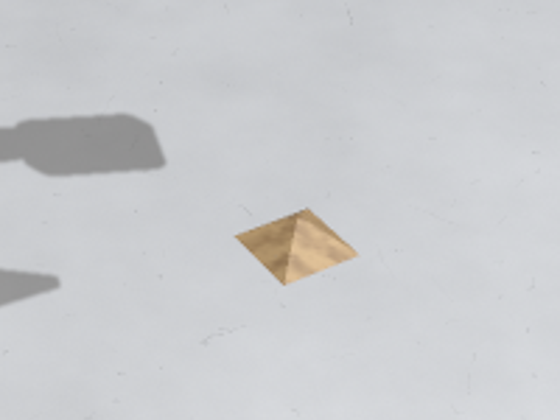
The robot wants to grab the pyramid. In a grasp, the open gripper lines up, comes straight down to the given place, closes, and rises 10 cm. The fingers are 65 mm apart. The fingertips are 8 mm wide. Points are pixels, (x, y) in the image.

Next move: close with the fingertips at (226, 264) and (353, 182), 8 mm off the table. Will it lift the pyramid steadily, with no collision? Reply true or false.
false
